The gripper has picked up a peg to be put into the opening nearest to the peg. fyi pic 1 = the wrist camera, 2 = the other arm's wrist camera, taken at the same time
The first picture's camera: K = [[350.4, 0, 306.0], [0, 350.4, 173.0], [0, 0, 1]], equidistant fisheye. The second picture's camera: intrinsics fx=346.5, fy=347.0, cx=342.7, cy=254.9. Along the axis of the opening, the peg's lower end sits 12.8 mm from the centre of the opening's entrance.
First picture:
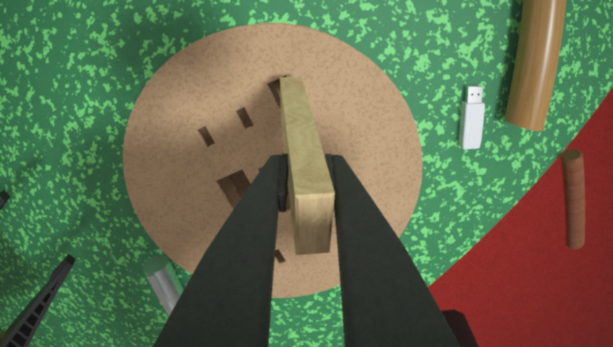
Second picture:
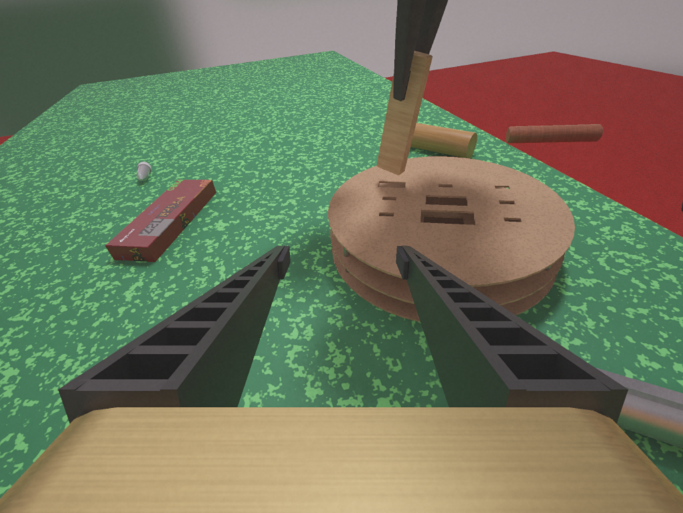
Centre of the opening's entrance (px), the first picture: (285, 99)
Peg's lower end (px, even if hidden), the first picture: (290, 98)
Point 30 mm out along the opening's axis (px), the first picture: (284, 114)
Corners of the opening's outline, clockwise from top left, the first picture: (267, 84), (285, 75), (304, 114), (286, 122)
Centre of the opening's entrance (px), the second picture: (391, 184)
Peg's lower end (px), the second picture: (390, 169)
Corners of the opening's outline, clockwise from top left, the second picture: (379, 181), (405, 181), (404, 187), (378, 186)
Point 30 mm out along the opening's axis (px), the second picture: (392, 153)
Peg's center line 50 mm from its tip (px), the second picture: (402, 114)
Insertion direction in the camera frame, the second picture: [0.07, 0.77, 0.63]
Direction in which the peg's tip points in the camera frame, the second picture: [-0.11, 0.75, 0.65]
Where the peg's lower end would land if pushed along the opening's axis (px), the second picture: (390, 182)
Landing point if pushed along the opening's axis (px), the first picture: (291, 92)
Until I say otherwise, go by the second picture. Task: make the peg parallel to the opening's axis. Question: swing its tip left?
No
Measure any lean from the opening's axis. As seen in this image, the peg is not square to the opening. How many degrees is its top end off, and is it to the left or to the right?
11 degrees, to the right
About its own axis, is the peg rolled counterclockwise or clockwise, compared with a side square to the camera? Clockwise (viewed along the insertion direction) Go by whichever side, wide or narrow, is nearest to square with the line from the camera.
Clockwise
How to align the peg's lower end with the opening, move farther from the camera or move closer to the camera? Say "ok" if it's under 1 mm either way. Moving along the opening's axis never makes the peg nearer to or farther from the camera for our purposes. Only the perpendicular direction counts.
Closer
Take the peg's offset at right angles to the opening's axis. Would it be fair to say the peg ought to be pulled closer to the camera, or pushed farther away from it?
pulled
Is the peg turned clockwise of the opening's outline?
Yes.
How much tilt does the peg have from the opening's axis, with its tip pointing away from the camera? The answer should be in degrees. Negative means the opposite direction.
0
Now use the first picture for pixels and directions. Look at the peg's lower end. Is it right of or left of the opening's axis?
Right
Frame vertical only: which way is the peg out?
Toward the top
